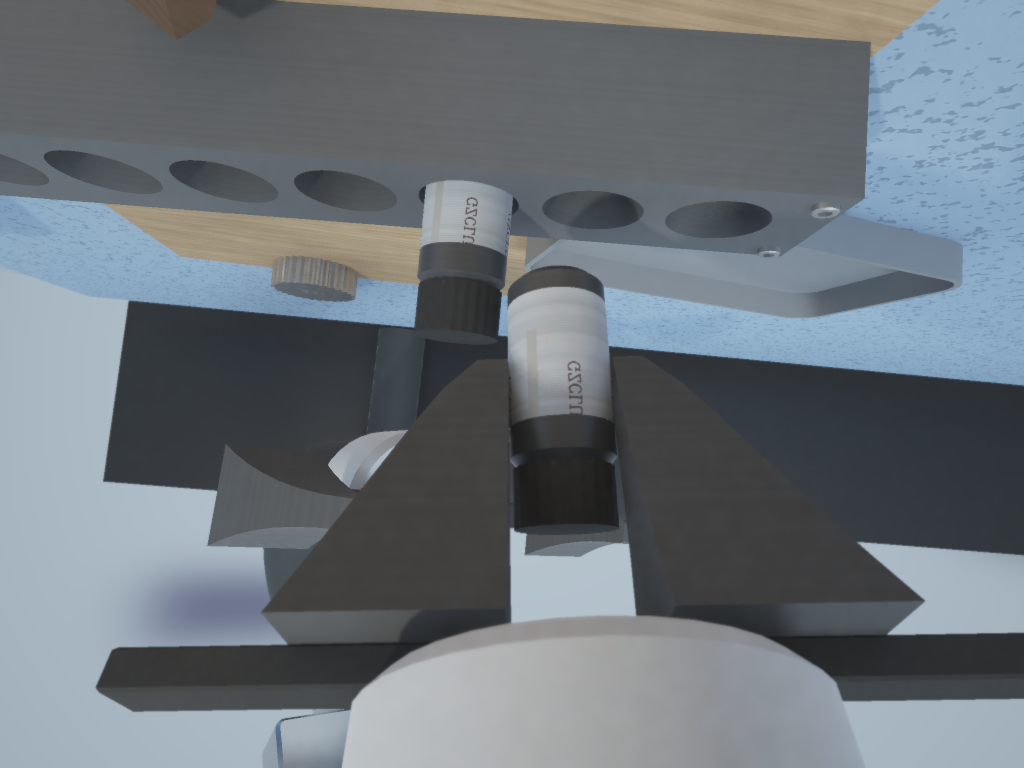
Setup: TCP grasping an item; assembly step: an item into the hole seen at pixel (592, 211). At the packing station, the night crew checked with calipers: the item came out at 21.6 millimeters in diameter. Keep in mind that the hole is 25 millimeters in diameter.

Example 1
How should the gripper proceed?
Tilt the item's tail end 7° to the left and 15° further from the camera, pivoting on its leading end. Move the item 7.4 mm to the right and 12.0 mm further from the camera. Then guide it straight in.
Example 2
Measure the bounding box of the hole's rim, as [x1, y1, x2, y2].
[542, 190, 643, 229]
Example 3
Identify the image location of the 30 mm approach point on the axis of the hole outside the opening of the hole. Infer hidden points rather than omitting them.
x=583, y=330
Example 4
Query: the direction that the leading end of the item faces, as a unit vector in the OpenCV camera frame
[-0.02, -0.94, 0.34]
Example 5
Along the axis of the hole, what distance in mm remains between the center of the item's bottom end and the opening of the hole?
22.3 mm
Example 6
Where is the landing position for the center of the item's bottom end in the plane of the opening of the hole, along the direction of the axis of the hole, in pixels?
x=562, y=190
